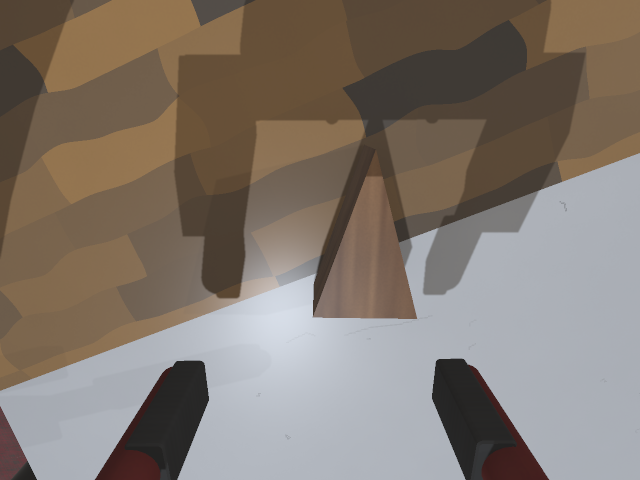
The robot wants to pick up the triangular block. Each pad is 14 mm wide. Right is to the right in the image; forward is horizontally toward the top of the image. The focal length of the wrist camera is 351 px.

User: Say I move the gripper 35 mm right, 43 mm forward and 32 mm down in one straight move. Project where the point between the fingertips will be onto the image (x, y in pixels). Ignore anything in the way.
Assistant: (407, 233)

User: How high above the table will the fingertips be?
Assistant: 6 mm

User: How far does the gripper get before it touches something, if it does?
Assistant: All the way

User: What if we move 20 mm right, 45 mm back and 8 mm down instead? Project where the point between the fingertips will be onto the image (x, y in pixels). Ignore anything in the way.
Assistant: (368, 459)

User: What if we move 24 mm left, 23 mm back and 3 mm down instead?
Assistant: (256, 425)
